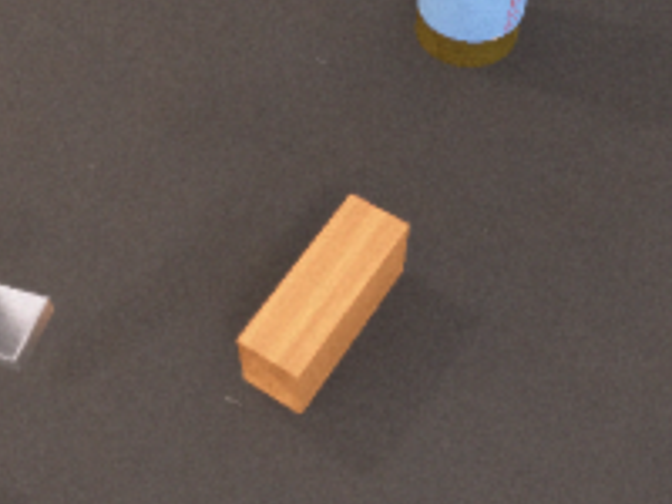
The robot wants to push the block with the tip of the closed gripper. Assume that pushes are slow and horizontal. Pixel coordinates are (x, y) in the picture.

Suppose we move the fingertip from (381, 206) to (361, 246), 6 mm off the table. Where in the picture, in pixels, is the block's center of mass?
(326, 302)

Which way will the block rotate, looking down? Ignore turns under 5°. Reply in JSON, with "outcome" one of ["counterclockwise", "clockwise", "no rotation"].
{"outcome": "no rotation"}
